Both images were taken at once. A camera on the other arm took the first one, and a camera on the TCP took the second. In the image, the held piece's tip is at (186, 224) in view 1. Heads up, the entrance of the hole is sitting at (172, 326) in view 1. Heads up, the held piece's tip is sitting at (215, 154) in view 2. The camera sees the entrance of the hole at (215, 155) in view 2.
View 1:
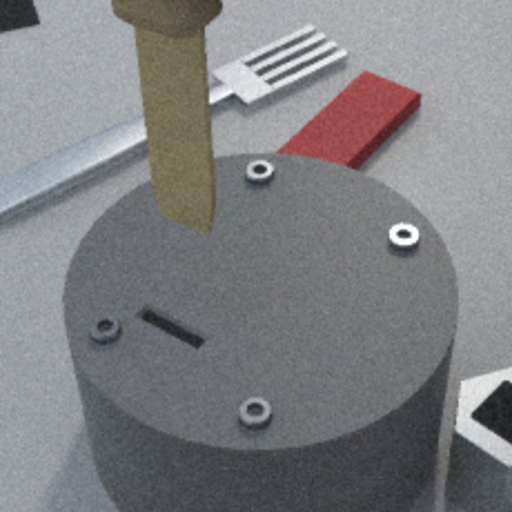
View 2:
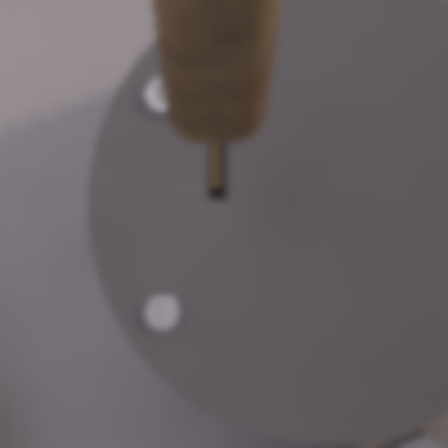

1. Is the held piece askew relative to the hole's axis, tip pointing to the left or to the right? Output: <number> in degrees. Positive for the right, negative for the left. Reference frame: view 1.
0.0
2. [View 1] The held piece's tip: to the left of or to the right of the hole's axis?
right
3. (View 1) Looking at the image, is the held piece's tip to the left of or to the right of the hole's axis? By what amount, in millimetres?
right, 5 mm
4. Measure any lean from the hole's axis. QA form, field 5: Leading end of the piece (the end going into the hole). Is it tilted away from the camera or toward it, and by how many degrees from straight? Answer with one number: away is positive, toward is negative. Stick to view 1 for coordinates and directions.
-6.7°
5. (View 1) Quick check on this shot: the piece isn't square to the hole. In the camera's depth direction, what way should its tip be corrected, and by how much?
Away from the camera, 6.7°
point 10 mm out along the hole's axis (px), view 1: (168, 293)
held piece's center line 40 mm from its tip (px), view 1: (169, 32)
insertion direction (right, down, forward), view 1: [0.08, 0.67, 0.74]
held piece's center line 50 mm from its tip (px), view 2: (215, 61)
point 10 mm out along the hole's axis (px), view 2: (210, 146)
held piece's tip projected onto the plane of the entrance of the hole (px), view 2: (231, 179)
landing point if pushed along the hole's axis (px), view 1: (195, 327)
